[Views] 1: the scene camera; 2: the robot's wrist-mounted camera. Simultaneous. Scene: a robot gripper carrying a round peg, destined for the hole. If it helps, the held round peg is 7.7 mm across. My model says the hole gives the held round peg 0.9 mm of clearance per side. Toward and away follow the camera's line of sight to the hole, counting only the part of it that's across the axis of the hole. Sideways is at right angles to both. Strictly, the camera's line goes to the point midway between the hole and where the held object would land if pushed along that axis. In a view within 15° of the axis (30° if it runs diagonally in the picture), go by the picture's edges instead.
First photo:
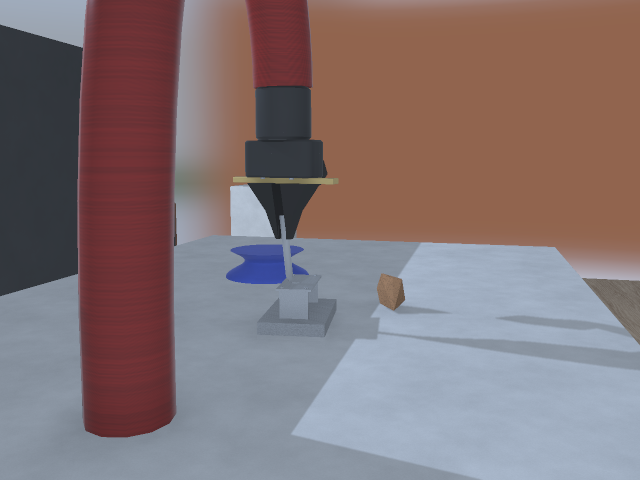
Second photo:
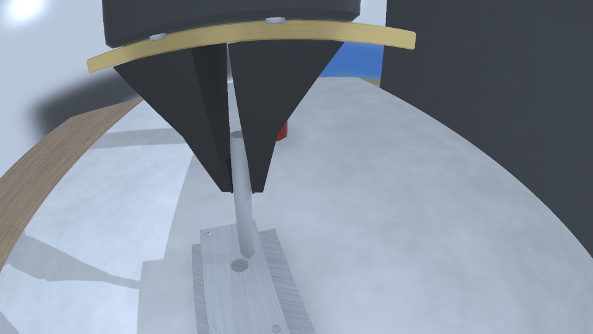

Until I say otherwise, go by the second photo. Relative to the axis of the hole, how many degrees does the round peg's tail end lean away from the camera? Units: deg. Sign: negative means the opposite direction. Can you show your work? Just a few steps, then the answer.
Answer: Tip at [247, 256]
50 mm back along its center line: [241, 180]
If it were straight, that would be at [230, 184]
The difference has a component of 2.1 px farther from the camera
At about 1.43 px/mm, that's 2.1 / 1.43 = 1.5 mm
Its tail end leans asin(1.5 / 50) = 2° that way, so its tip points closer to the camera
=> 2
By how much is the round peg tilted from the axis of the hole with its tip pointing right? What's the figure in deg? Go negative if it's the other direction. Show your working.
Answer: Tip at [247, 256]
50 mm back along its center line: [241, 180]
If it were straight, that would be at [230, 184]
The difference has a component of 11.5 px right
At about 2.41 px/mm, that's 11.5 / 2.41 = 4.8 mm
Its tail end leans asin(4.8 / 50) = 6° that way, so its tip points left
=> -6
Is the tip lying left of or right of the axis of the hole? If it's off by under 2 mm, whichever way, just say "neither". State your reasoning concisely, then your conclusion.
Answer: Tip at [247, 256], hole at [239, 264]
Gap along the axis ≈ 2.8 mm
Pushed straight in, it lands at [248, 259]
Its miss has a component of 10.4 px right
Scale that way ≈ 1.78 px/mm
Offset = 10.4 / 1.78 = 5.8 mm
=> Right
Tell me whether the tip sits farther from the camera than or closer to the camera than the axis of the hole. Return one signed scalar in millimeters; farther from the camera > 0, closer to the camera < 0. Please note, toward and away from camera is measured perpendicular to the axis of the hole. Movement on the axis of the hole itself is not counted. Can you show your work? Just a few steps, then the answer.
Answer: The second photo: tip at [247, 256], hole at [239, 264]
The first photo: tip at [290, 280], hole at [295, 282]
Let g be the gap along the axis, d the offset away from the second photo's camera, and s the offset to the right in the second photo
s ≈ 5.8 mm
In the second photo it looks 3.0 mm out along the axis: 0.57 g + 0.82 d - 0.03 s = 3.0
In the first photo it looks 2.5 mm out along the axis: 0.98 g - 0.2 d + 0.02 s = 2.5
Solving: g = 2.8 mm, d = 1.9 mm
=> 1.9
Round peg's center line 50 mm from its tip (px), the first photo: [285, 234]
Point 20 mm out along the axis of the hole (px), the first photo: [295, 264]
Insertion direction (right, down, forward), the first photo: [0.00, 0.99, 0.13]
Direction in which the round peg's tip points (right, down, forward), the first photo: [0.10, 0.98, 0.15]
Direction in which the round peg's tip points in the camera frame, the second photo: [-0.08, 0.87, 0.50]
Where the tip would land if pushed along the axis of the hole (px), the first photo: [290, 283]
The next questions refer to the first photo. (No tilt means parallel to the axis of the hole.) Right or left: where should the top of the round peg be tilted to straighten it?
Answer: right
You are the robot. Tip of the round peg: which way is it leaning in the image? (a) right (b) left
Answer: a
